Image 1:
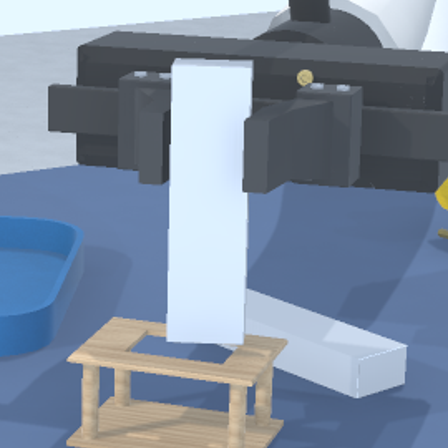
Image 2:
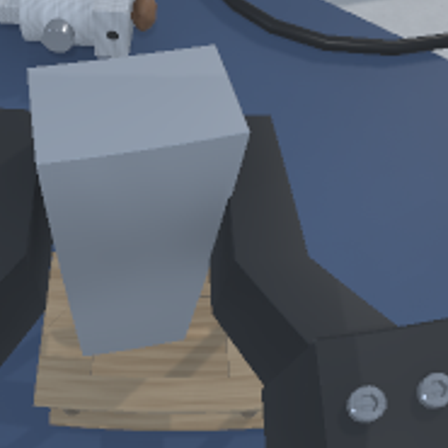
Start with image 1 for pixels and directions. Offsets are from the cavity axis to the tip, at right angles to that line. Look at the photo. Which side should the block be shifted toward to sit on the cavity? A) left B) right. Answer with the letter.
A
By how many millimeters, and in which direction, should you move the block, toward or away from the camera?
3.8 mm away from the camera
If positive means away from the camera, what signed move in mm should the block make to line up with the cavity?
+3.8 mm
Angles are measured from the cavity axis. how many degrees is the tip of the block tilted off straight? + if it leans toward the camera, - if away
+2.9°
